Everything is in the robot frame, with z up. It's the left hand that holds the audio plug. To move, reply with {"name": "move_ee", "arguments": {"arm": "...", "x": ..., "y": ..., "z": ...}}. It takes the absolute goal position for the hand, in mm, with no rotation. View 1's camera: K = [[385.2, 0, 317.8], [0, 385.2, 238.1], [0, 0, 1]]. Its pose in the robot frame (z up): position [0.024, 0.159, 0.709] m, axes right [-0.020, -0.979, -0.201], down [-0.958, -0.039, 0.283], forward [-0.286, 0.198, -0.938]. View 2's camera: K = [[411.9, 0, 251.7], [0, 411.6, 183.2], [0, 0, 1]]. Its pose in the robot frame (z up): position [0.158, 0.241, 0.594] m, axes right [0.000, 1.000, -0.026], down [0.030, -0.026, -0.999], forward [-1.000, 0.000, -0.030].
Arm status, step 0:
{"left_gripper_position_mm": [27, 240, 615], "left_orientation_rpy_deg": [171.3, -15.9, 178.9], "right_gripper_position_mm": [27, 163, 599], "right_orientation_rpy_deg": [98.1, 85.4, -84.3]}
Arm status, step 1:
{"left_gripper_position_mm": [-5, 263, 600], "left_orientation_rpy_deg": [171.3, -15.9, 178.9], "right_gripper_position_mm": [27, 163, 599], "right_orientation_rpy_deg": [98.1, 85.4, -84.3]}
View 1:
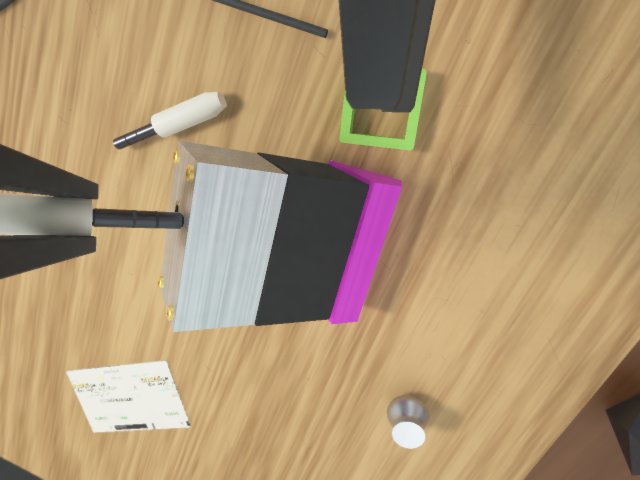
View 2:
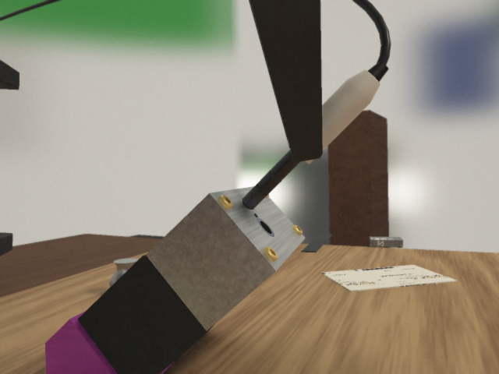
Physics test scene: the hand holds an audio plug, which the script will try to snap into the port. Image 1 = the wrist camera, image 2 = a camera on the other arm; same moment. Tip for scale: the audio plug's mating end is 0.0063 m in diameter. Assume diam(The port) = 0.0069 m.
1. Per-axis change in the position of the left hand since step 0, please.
[-32, 23, -15]
